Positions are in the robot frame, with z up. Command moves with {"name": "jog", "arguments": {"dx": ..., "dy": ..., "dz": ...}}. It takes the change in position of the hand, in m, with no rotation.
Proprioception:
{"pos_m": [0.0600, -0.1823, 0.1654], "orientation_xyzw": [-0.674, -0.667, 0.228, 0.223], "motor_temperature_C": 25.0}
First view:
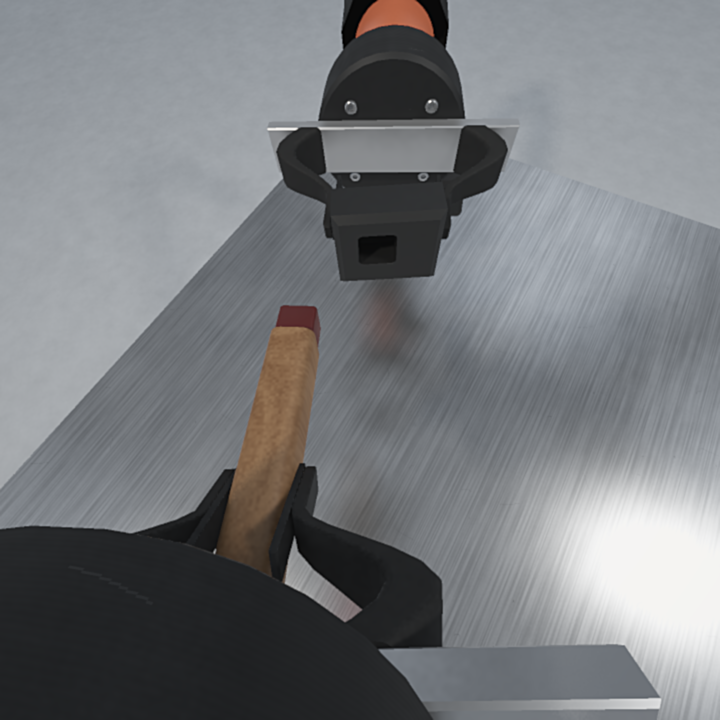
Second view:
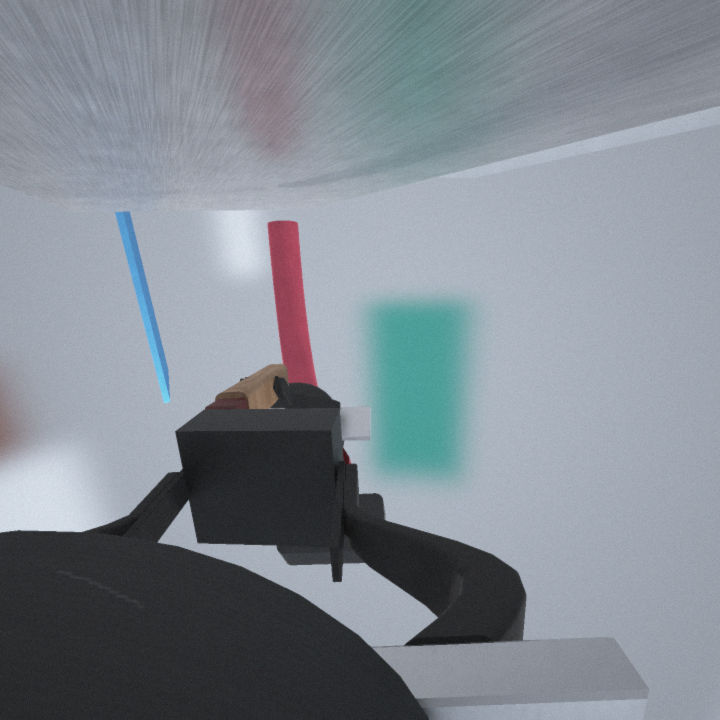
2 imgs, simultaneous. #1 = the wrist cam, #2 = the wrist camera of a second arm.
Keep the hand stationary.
{"name": "jog", "arguments": {"dx": 0.0000, "dy": 0.0000, "dz": 0.0000}}
